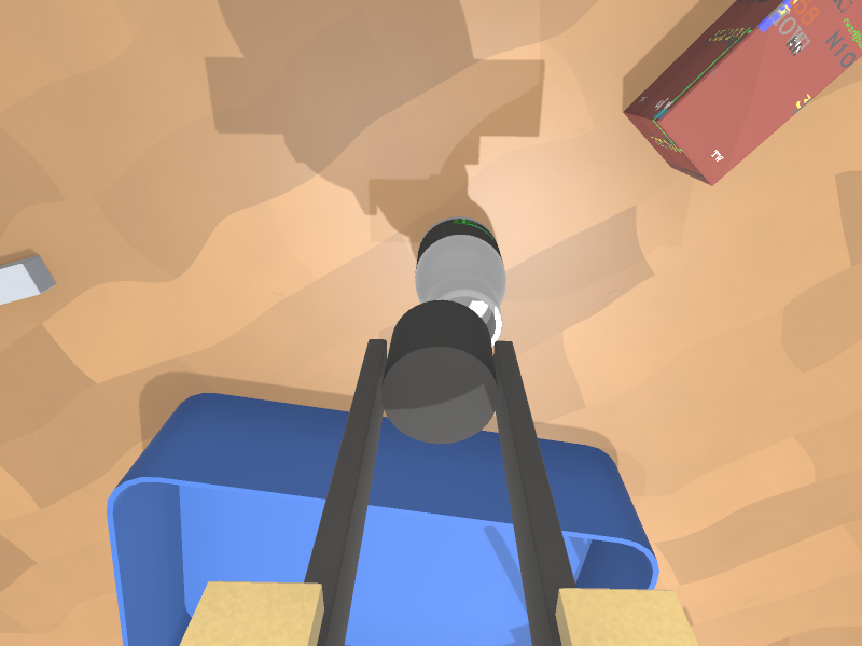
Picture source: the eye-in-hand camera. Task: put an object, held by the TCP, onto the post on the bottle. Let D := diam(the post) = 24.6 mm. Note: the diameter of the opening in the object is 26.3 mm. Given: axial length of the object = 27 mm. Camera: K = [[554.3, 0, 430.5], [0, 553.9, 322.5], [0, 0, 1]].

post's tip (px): (463, 325)
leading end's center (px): (441, 344)
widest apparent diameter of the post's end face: 75 px
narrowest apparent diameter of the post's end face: 67 px
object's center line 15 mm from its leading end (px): (440, 372)
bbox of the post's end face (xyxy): [426, 291, 501, 358]
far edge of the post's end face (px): (464, 358)
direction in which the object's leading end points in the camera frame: [0.03, -0.45, 0.89]
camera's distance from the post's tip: 17.5 cm
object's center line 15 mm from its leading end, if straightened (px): (440, 370)
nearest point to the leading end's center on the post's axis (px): (465, 347)
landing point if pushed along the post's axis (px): (441, 323)
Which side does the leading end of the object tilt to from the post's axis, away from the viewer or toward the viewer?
toward
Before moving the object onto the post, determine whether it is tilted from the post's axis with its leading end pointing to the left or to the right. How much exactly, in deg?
1° right
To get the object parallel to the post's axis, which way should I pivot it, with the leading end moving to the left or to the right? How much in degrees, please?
1° left
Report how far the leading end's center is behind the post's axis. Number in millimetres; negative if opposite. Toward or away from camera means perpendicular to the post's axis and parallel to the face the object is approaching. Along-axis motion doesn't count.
-1.0
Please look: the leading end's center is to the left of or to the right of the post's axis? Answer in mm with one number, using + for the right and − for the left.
-7.1
